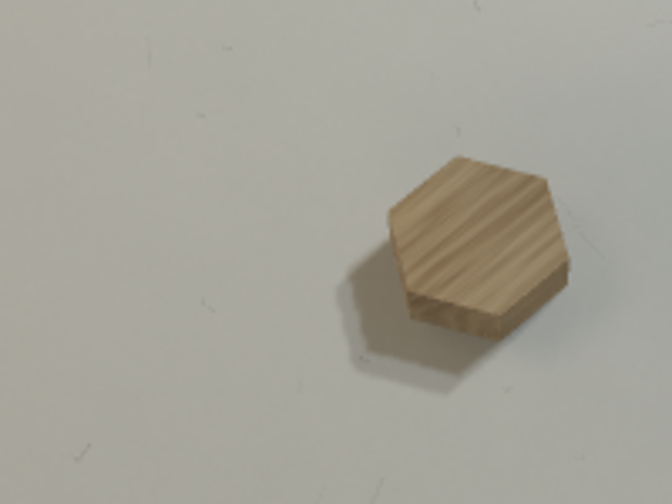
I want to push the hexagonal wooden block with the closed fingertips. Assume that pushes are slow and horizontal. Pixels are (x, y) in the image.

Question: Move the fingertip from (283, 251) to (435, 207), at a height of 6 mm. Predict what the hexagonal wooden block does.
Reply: It slides, and turns clockwise by about 35° (seen from above).
